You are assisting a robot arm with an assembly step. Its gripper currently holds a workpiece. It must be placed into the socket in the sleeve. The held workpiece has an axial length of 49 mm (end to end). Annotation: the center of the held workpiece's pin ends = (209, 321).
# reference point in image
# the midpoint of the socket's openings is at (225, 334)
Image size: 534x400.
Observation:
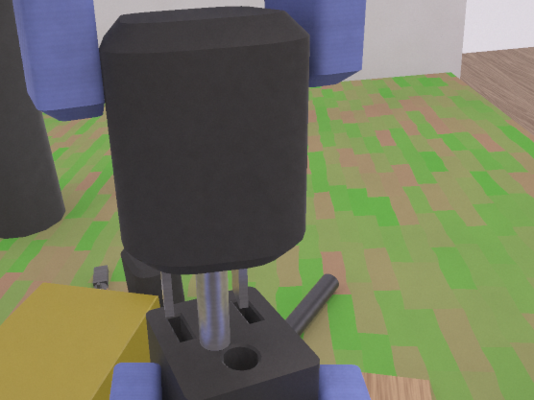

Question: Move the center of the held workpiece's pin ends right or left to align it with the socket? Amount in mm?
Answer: Right, 2.7 mm
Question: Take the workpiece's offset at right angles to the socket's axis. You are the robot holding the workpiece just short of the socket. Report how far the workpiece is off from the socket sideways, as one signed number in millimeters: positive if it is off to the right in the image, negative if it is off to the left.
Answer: -2.7 mm
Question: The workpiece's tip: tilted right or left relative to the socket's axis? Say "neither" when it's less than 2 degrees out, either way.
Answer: neither
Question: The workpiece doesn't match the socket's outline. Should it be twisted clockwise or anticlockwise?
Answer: anticlockwise
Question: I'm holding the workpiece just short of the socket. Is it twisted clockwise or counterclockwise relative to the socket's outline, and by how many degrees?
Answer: Clockwise, 13 degrees.
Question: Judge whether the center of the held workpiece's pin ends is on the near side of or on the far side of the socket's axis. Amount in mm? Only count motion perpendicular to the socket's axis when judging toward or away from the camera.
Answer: Far side, 0.2 mm
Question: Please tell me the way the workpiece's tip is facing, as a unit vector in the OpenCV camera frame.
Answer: [0.07, 0.93, 0.35]
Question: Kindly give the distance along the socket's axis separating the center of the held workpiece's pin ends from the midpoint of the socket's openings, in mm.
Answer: 2.7 mm
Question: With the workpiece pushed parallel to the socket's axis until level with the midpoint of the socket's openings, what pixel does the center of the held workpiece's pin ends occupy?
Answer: (209, 334)
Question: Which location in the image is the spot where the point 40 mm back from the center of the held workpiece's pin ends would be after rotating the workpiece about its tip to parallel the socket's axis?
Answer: (197, 79)
